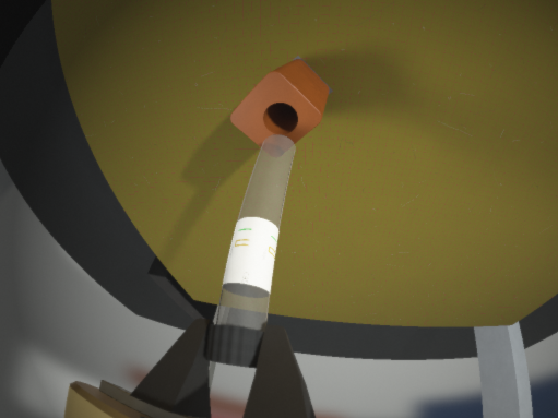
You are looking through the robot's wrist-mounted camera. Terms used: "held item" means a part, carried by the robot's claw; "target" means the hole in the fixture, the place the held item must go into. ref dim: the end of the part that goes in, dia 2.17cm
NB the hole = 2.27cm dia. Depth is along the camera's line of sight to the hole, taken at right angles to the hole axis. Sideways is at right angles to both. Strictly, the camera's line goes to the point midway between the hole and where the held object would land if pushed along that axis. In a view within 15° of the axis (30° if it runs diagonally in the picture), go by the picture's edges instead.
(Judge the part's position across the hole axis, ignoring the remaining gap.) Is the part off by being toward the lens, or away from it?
Away from the lens, 15.1 mm.
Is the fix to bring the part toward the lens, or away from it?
Toward the lens, 15.1 mm.
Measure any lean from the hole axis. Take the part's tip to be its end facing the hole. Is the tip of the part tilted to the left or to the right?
The tip is tilted to the left.
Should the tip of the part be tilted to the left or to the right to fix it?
The tip should be tilted to the right.
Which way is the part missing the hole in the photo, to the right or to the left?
It's missing it to the right.
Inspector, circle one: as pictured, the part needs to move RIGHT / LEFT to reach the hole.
Left
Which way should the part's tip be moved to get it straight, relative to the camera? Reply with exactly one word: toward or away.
away
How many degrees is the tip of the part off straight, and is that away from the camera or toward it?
11°, toward the camera
